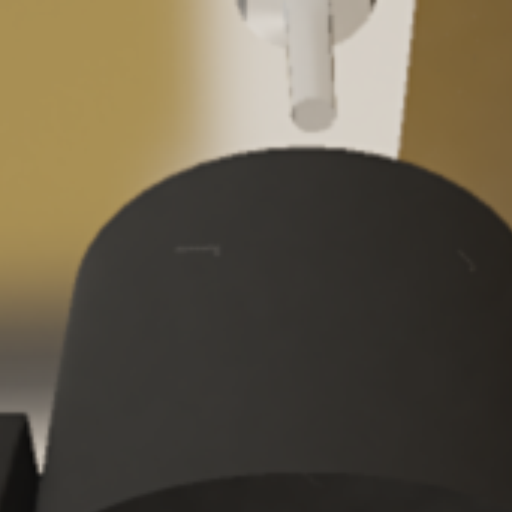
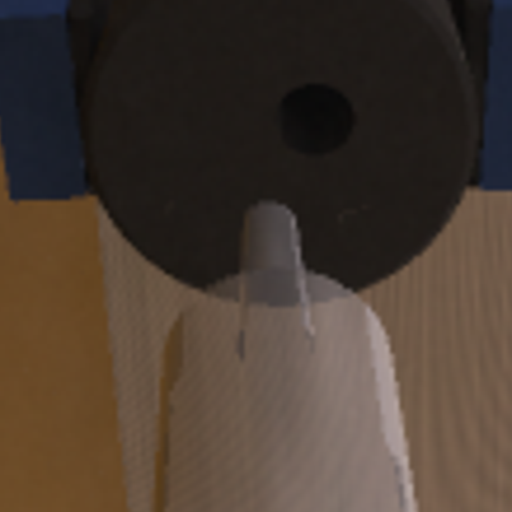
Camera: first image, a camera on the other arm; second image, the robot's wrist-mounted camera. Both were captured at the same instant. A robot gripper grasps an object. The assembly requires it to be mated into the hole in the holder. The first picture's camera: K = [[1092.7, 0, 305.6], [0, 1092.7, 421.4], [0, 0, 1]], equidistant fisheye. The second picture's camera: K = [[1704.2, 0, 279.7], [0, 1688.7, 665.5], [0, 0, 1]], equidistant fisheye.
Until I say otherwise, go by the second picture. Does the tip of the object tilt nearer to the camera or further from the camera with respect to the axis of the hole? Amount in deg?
Nearer, 1.5°

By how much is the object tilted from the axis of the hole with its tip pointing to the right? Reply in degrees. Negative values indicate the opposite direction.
-1.6
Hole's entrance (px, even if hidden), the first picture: (264, 304)
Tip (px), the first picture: (313, 115)
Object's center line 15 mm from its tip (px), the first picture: (308, 21)
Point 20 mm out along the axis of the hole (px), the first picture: (271, 124)
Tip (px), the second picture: (269, 225)
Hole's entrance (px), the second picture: (314, 119)
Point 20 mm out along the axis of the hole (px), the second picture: (319, 215)
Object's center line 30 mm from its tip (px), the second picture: (280, 455)
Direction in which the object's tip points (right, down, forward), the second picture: [-0.03, -0.64, 0.76]
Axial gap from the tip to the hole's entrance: 21 mm
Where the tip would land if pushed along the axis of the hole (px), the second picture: (271, 122)
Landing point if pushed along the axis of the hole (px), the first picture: (314, 305)

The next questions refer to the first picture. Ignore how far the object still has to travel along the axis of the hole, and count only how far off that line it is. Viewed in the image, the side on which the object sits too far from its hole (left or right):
Right
